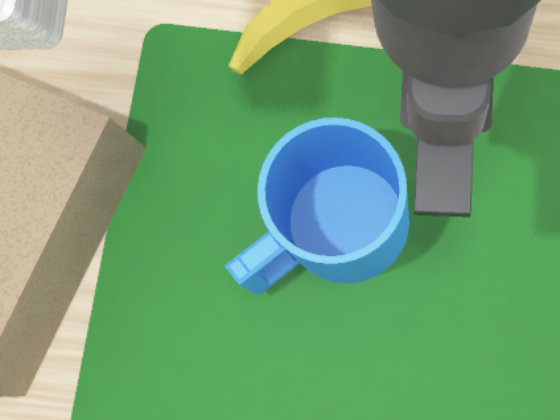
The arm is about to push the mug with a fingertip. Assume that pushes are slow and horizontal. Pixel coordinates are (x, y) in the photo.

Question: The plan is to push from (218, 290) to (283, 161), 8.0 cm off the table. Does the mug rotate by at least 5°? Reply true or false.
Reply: true
